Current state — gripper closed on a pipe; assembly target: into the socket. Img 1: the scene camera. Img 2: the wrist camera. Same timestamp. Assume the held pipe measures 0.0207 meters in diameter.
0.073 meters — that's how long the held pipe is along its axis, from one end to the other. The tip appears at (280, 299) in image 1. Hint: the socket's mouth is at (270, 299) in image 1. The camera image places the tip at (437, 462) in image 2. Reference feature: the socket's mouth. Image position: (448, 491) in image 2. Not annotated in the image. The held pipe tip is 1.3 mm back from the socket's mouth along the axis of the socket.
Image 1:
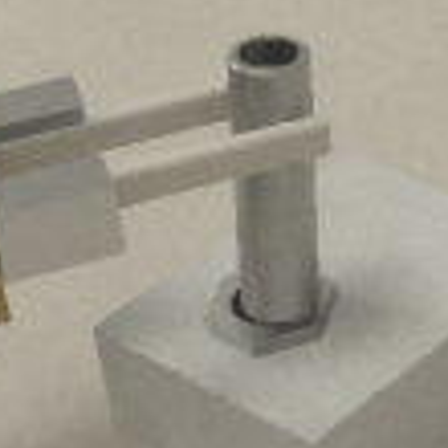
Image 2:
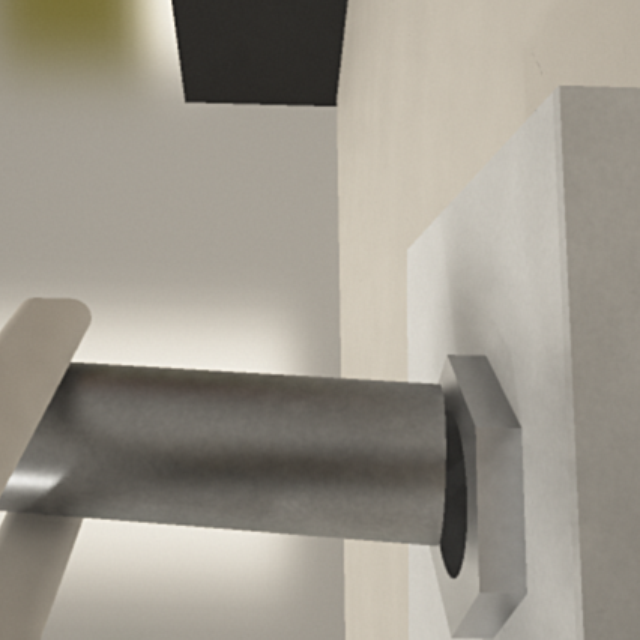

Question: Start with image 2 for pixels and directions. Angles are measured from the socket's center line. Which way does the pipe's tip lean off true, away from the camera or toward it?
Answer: Toward

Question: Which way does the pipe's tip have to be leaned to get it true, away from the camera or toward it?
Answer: Away

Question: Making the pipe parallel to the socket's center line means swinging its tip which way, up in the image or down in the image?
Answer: Up

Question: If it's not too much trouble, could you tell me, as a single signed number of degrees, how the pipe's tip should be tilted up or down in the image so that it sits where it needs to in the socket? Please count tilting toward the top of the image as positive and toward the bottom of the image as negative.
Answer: +2.7°
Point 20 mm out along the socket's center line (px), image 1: (259, 238)
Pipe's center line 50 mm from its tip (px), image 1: (272, 134)
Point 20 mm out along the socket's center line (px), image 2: (296, 488)
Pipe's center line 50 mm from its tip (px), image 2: (74, 437)
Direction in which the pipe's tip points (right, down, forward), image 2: [0.99, 0.04, -0.10]
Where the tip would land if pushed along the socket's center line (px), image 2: (447, 463)
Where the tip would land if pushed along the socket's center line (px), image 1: (281, 303)

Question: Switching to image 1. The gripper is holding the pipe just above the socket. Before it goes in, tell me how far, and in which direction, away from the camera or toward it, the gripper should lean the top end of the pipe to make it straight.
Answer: 2.1 degrees, toward the camera

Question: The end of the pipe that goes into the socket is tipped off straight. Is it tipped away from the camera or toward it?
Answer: toward
